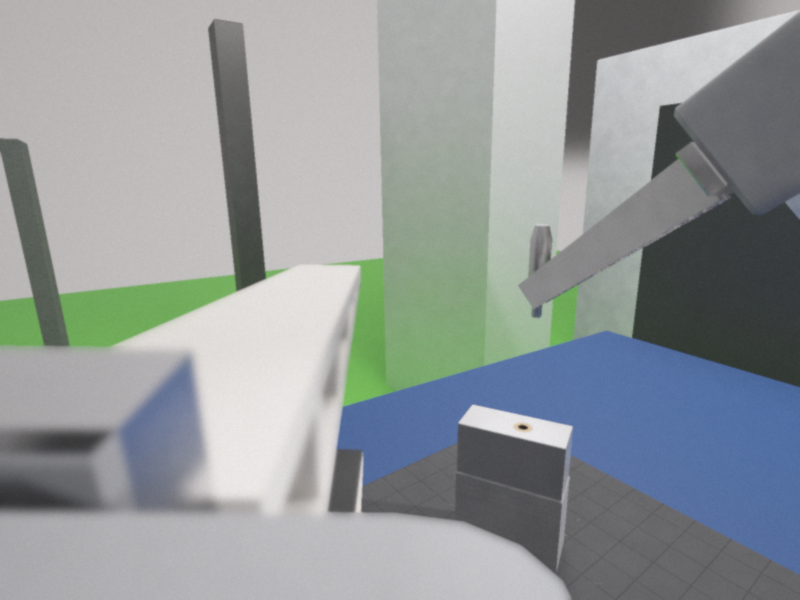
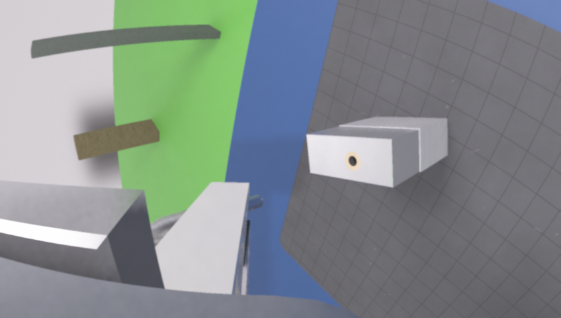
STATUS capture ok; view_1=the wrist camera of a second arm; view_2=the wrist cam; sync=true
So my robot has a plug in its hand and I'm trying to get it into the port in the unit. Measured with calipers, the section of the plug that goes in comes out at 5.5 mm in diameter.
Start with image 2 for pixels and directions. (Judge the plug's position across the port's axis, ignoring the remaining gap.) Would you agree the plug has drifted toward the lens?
Yes
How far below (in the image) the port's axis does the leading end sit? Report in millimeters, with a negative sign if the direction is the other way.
2
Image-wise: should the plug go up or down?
Up
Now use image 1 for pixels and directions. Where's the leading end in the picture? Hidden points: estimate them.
(536,317)
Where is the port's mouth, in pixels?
(522,427)
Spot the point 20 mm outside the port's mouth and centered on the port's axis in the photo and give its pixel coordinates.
(524,395)
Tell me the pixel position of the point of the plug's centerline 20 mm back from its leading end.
(538,280)
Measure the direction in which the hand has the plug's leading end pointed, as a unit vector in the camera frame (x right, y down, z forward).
[0.00, 0.97, 0.24]
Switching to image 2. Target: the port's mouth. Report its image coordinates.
(352,161)
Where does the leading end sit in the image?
(260,200)
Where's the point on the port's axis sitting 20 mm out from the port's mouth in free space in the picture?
(329,170)
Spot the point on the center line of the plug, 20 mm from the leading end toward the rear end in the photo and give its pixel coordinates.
(218,214)
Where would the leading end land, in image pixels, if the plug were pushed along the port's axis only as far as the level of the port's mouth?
(357,162)
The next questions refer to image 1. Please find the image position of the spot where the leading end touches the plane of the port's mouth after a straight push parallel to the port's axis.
(529,429)
